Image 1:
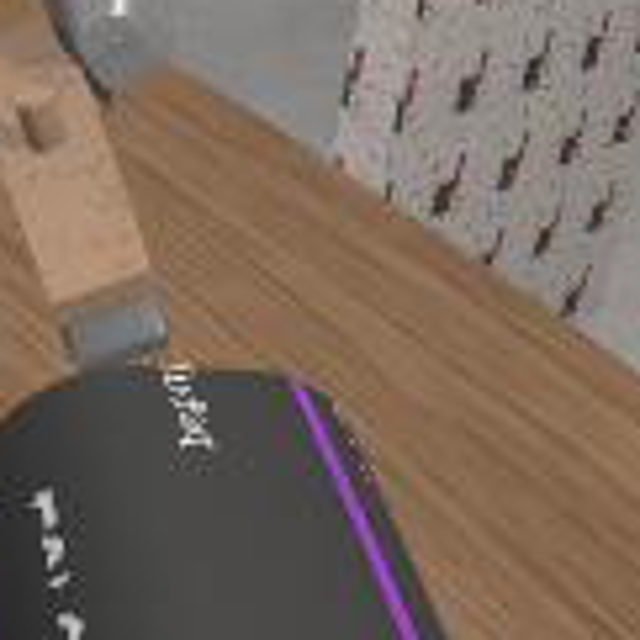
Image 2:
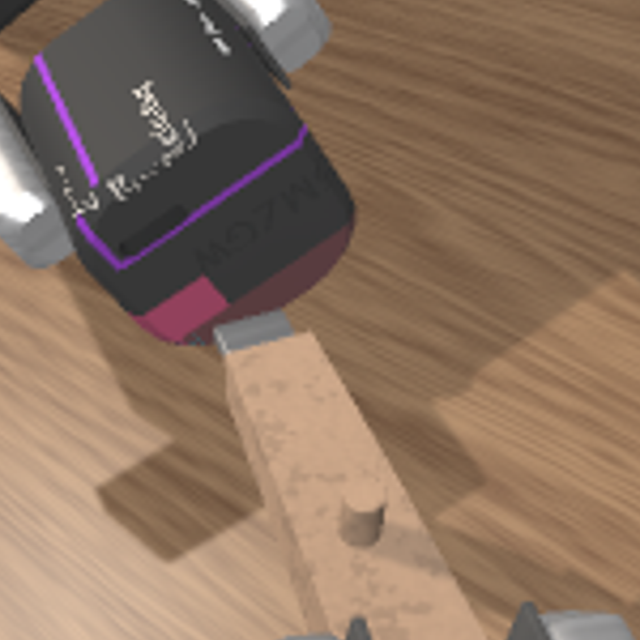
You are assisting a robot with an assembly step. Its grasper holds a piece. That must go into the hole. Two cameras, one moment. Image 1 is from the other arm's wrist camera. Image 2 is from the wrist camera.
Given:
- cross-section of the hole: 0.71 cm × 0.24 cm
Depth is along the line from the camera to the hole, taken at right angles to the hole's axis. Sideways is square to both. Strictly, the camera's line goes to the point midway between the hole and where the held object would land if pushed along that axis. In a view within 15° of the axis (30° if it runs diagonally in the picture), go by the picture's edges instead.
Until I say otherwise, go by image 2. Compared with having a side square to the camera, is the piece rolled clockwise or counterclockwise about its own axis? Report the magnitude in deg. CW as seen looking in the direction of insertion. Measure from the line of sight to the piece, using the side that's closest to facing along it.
clockwise, 18°

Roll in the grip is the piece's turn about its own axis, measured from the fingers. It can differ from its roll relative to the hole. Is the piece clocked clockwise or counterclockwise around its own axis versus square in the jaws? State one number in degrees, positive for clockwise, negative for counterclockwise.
-12

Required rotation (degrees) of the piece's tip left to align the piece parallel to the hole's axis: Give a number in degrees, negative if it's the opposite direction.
0

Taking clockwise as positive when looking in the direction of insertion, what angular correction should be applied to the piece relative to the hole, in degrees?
-27°

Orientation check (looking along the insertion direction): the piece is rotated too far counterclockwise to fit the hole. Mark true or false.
False

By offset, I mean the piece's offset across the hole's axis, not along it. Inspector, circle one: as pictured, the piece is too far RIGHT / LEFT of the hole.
Right
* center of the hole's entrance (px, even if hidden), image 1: [234, 463]
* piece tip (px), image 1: [125, 357]
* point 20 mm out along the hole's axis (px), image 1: [159, 279]
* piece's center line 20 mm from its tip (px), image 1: [69, 201]
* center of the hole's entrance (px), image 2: [153, 232]
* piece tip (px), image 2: [248, 323]
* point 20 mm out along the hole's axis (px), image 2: [227, 391]
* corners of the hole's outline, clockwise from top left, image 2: [114, 247], [179, 202], [192, 217], [128, 261]
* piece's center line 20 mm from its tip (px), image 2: [335, 508]
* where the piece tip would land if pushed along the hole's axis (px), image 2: [196, 222]
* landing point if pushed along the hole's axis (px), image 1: [170, 489]
